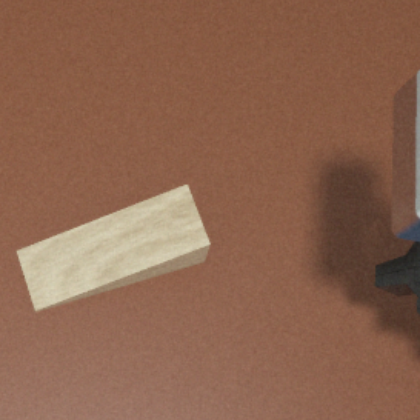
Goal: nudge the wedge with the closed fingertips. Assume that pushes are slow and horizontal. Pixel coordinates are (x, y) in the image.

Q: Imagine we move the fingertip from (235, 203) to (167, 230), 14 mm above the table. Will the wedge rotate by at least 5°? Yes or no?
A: No
